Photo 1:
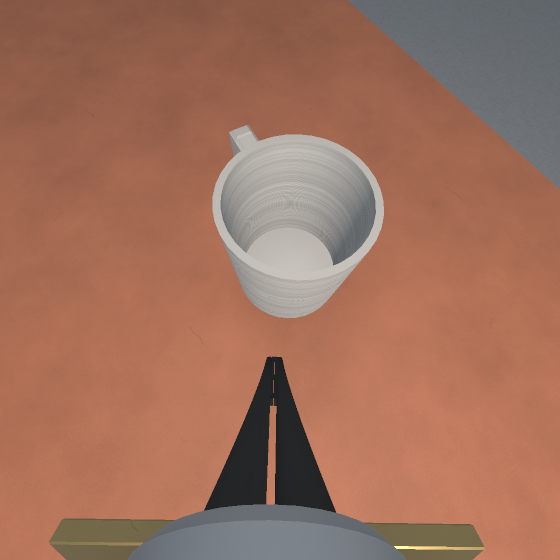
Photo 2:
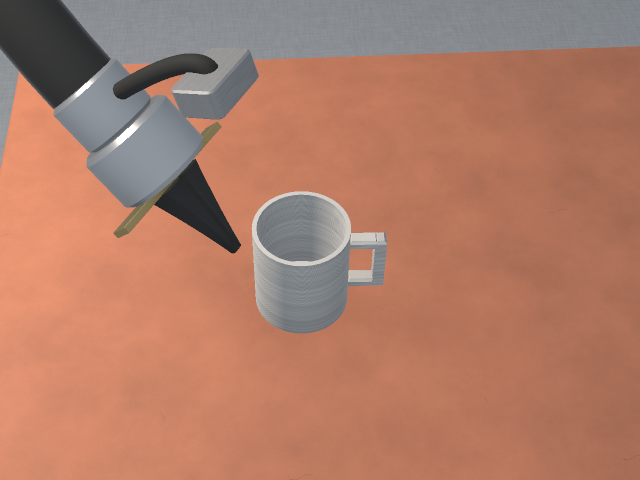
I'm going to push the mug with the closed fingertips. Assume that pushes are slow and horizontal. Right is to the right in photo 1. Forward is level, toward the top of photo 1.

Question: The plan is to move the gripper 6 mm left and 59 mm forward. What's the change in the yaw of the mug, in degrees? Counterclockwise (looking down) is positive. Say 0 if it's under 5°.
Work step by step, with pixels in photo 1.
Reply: The push goes from (274, 359) to (266, 271).
In photo 1, it goes mostly up.
The center of mass is at (286, 240). Projected to the push's height, it's at (284, 256).
The push's line passes left of the center of mass.
Pushing up, left of the center of mass, turns it clockwise.
Answer: -11

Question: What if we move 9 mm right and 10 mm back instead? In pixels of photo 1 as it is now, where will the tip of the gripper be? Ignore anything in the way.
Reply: (288, 377)

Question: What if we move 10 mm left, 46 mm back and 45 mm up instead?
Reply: (247, 480)
